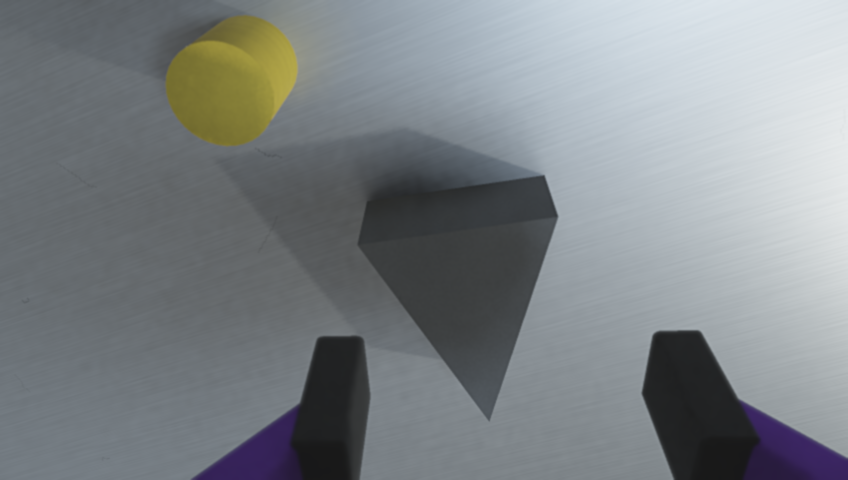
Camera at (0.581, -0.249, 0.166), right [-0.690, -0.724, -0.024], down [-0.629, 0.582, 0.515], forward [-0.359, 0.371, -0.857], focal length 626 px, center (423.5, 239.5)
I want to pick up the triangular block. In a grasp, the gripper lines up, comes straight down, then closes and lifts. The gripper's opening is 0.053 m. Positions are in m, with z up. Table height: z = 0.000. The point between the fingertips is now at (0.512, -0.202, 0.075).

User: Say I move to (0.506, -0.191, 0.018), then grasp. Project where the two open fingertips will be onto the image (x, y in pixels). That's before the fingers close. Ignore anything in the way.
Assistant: (377, 259) and (567, 255)

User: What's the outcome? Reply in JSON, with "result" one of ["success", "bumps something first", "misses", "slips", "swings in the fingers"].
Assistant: {"result": "bumps something first"}
